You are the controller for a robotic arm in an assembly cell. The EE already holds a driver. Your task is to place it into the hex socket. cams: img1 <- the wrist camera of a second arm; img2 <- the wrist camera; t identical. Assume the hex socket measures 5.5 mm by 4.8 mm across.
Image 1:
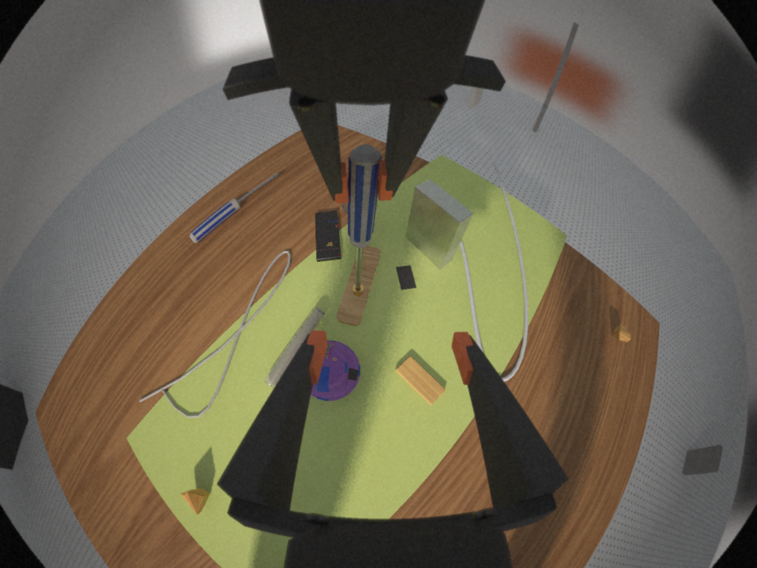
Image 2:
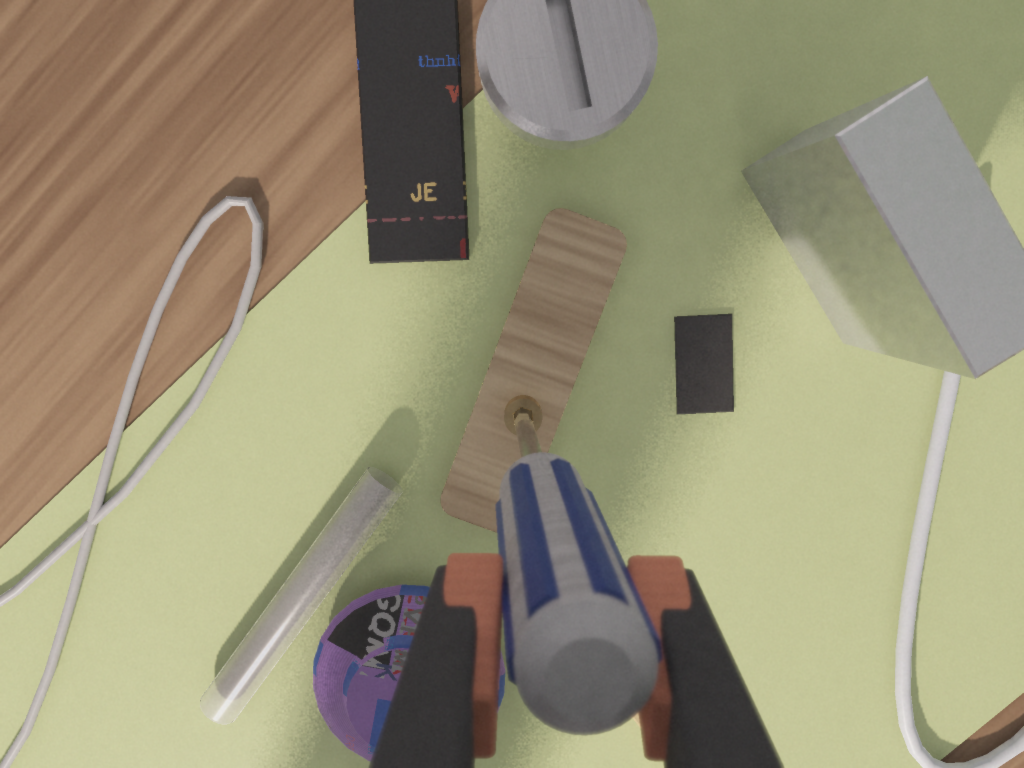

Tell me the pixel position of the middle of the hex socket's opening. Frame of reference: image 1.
(358, 288)

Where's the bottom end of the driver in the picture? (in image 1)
(358, 286)

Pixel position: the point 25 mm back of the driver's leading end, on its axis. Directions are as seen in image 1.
(358, 272)

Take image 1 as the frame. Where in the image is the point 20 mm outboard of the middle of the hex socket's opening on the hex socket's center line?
(357, 277)

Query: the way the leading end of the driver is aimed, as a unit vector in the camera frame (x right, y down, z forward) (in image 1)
[-0.09, 0.47, 0.88]

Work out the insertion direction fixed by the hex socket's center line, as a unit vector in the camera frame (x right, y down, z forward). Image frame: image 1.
[-0.04, 0.48, 0.88]

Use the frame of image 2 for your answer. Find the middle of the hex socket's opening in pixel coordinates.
(523, 417)

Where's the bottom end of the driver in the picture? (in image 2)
(523, 421)

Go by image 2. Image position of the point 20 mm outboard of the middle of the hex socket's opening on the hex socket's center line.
(523, 431)

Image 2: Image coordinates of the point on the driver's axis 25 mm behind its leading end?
(528, 441)

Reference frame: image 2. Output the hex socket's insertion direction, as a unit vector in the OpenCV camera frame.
[0.00, -0.14, 0.99]

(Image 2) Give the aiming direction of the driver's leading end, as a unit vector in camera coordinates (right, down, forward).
[-0.05, -0.15, 0.99]

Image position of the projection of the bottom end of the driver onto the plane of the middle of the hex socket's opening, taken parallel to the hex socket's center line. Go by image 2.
(522, 418)

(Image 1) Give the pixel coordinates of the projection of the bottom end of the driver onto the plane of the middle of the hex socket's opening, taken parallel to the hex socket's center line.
(358, 288)

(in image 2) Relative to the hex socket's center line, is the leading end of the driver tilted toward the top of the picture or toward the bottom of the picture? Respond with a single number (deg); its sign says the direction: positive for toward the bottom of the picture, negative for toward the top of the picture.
-0.7

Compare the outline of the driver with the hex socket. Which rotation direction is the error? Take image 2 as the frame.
Counterclockwise

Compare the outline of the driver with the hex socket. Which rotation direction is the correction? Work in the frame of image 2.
Clockwise

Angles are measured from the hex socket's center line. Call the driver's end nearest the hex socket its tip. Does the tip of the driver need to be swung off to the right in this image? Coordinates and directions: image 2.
Yes.

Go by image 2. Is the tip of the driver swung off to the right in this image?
No.

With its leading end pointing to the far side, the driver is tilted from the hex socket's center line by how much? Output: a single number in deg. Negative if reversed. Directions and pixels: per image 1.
0.6

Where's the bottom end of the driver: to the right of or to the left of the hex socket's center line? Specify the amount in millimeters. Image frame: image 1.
0 mm
